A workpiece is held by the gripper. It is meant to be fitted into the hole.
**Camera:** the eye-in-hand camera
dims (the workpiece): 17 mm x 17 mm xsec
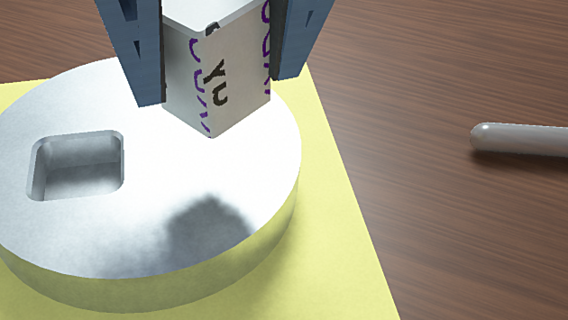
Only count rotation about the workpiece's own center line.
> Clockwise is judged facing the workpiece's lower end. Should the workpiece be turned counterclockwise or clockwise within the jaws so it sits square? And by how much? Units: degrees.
counterclockwise, 22.9 degrees

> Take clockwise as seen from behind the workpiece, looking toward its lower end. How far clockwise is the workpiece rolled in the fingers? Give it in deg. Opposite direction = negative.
-22.9

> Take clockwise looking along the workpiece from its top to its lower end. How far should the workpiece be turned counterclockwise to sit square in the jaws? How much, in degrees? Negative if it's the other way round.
-22.9

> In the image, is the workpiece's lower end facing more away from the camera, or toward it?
away

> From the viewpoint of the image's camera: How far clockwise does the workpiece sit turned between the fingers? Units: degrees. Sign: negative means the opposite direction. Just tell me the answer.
-22.9
